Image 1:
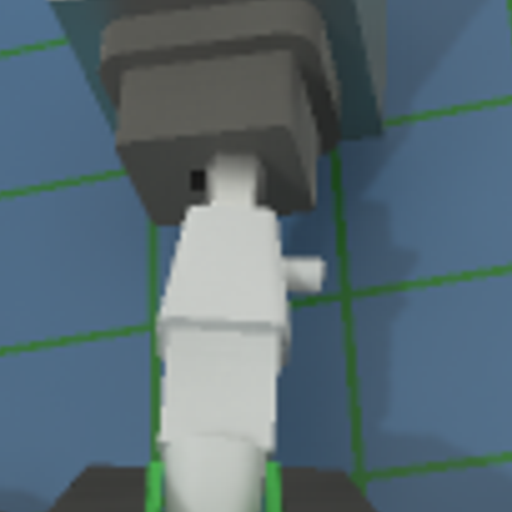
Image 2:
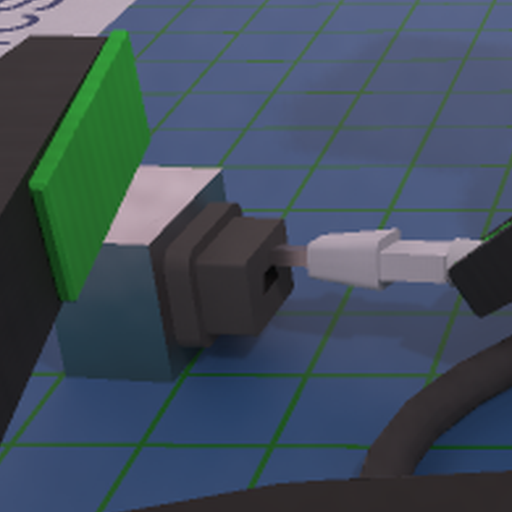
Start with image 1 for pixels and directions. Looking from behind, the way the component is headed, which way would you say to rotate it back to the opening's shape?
Counterclockwise.
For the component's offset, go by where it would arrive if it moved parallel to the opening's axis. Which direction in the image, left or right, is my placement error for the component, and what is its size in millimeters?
Right, 1.4 mm
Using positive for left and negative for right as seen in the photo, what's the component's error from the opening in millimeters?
-1.4 mm
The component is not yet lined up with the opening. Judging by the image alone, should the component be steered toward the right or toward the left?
Toward the left
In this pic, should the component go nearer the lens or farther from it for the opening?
Farther
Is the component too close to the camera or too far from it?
Too close
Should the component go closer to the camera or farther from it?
Farther
